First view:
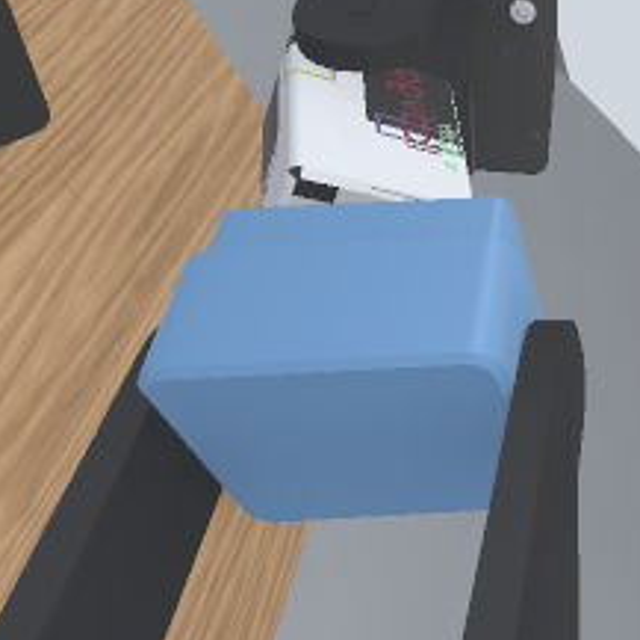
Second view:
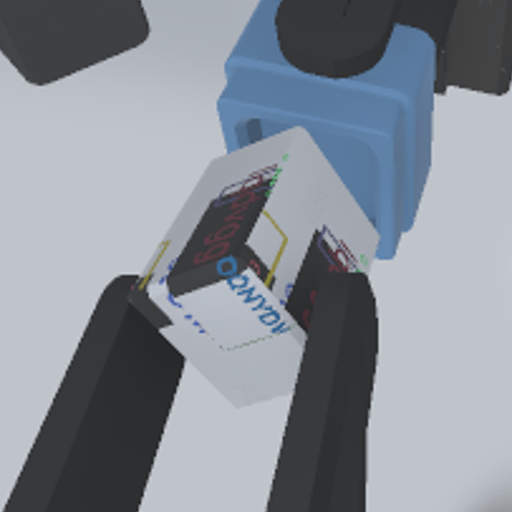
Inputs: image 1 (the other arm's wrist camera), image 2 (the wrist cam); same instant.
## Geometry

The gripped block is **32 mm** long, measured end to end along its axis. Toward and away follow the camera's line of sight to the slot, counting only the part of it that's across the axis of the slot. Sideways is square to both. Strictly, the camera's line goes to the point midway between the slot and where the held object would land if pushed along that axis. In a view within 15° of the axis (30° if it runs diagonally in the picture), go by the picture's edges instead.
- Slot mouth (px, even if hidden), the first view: (399, 280)
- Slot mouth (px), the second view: (313, 189)
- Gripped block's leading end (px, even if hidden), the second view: (299, 199)

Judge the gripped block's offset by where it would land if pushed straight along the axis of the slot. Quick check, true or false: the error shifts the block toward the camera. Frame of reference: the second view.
True

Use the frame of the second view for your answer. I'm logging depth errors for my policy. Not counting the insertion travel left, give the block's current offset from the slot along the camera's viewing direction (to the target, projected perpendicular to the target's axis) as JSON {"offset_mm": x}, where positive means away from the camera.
{"offset_mm": -4.7}

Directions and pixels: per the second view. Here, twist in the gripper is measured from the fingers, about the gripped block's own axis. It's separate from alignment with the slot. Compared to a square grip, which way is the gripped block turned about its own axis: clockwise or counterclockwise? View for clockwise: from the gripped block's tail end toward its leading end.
Counterclockwise
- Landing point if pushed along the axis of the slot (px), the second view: (311, 168)
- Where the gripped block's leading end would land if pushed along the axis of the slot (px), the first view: (359, 283)

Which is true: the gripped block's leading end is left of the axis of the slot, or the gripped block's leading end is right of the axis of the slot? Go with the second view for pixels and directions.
Left
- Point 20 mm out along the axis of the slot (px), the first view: (424, 168)

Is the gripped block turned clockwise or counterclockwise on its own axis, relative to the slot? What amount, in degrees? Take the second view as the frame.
Counterclockwise, 33 degrees

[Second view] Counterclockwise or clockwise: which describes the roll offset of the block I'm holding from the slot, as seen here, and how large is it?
Counterclockwise, 33°.

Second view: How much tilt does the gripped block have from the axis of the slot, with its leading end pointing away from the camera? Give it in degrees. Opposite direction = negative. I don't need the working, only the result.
+15

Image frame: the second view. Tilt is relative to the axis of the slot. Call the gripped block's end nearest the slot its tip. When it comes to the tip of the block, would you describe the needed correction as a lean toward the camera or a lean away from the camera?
Toward
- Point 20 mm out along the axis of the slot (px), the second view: (273, 286)
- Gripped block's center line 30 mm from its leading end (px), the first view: (359, 111)
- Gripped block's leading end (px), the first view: (369, 244)
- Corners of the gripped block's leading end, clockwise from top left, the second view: (218, 161), (302, 128), (375, 233), (296, 261)

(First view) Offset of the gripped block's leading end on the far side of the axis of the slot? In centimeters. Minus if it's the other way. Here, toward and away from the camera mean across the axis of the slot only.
+0.23

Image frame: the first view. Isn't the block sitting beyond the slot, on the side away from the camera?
Yes

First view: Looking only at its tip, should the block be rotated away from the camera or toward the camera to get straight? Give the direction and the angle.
Away from the camera, 10°

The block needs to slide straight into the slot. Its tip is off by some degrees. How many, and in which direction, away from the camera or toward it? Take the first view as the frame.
10 degrees, toward the camera.
